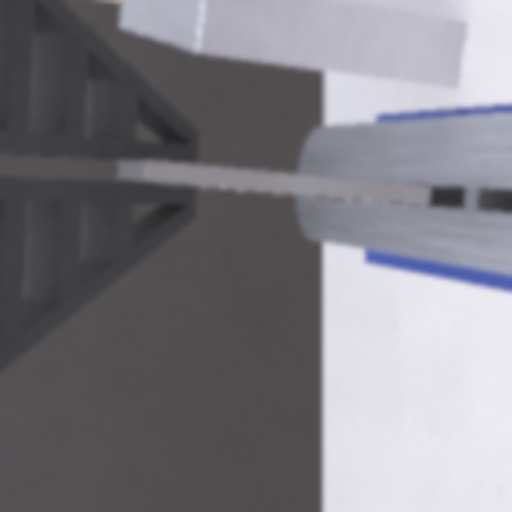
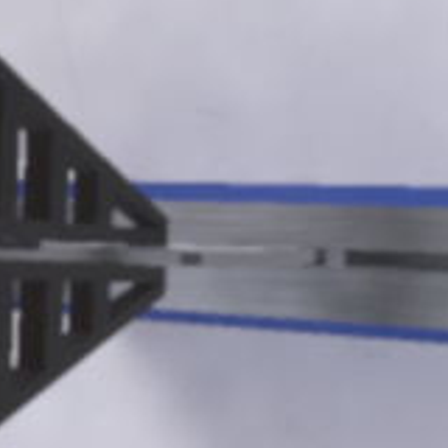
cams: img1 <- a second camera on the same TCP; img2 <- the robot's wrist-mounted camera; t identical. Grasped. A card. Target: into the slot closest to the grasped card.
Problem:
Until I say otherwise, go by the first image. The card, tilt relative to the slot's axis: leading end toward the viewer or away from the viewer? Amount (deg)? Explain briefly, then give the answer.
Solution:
Leading end at (395, 194)
30 mm back along its center line: (147, 171)
If it were straight, that would be at (151, 172)
The difference has a component of 4.2 px away from the viewer
At about 2.0 px/mm, that's 4.2 / 2.0 = 2.1 mm
Its back end leans asin(2.1 / 30) = 4° that way, so its leading end points toward the viewer
Answer: toward, 4°
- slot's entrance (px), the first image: (420, 195)
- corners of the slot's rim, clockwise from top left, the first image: (381, 182), (466, 186), (464, 209), (380, 202)
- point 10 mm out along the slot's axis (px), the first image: (345, 188)
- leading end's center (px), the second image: (243, 253)
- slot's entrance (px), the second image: (256, 254)
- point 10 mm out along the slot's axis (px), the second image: (220, 254)
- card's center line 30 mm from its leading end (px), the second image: (128, 255)
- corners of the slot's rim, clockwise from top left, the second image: (191, 242), (326, 248), (326, 266), (190, 259)
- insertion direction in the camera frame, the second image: [0.39, -0.05, 0.92]
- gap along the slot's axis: 3.5 mm
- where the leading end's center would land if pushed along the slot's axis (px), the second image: (255, 253)
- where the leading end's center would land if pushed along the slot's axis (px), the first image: (420, 196)
